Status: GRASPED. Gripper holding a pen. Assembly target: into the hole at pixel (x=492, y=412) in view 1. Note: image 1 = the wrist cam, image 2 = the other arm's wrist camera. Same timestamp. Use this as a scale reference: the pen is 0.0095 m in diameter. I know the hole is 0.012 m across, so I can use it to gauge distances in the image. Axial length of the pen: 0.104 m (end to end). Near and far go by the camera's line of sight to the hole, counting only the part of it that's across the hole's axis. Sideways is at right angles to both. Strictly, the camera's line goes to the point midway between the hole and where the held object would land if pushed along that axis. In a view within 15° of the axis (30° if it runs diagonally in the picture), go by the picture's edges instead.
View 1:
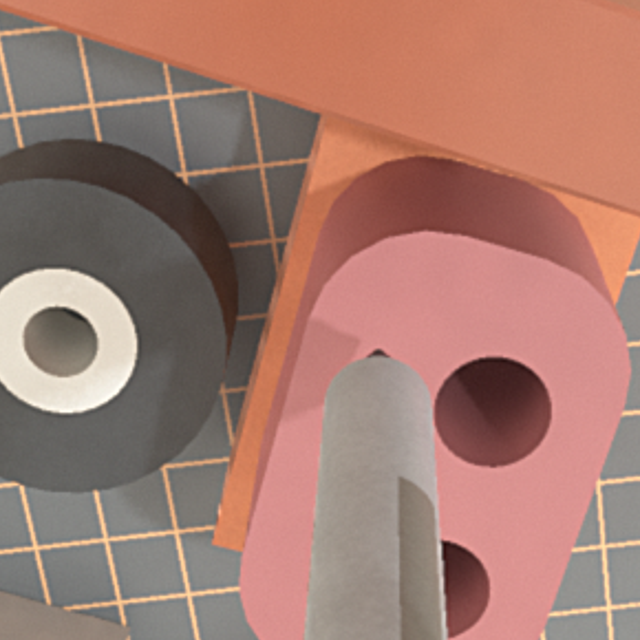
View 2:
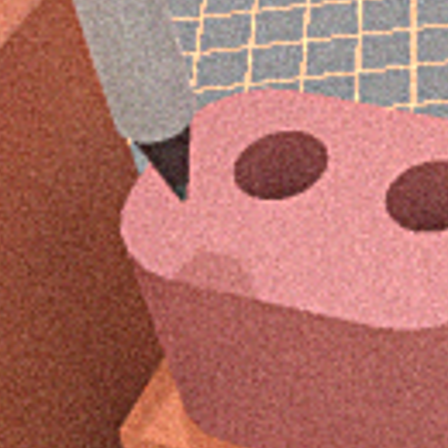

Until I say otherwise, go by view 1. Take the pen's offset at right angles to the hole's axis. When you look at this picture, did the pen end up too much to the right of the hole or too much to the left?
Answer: left

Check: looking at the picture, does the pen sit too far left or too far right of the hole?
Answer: Too far left

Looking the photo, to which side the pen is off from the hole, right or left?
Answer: Left

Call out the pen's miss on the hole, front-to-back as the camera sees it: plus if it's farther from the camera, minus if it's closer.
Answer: -9.3 mm

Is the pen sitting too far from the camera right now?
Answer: No

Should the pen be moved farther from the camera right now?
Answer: Yes
